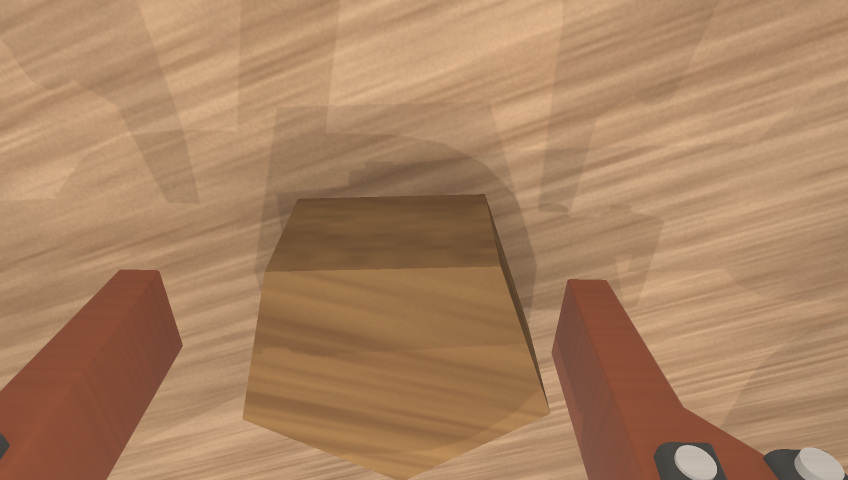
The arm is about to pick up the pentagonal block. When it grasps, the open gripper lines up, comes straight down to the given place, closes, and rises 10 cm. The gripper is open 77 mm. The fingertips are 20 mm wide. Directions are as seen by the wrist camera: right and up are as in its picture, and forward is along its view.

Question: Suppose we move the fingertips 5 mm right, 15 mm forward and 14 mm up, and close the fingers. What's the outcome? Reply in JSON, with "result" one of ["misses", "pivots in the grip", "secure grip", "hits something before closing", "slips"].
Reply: {"result": "secure grip"}

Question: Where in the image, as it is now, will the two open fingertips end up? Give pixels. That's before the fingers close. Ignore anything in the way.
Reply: [229, 240] and [564, 248]

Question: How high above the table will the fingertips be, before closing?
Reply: 6 mm

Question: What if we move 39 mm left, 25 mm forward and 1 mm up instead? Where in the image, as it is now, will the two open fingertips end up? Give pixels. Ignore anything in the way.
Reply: [64, 293] and [375, 300]

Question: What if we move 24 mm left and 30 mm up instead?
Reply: [48, 160] and [436, 169]

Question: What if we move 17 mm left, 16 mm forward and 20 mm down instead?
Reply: [134, 386] and [468, 392]

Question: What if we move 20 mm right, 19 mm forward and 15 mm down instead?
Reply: [296, 361] and [620, 367]
